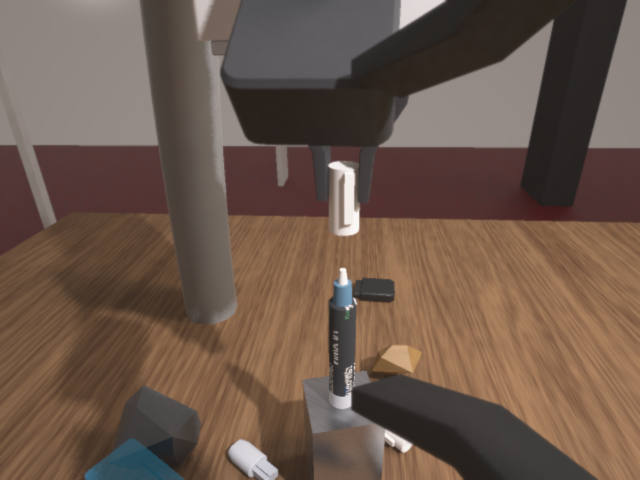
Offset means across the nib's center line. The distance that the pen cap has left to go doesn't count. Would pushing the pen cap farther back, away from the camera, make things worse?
Yes
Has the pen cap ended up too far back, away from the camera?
Yes
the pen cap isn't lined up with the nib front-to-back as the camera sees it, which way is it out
back, away from the camera
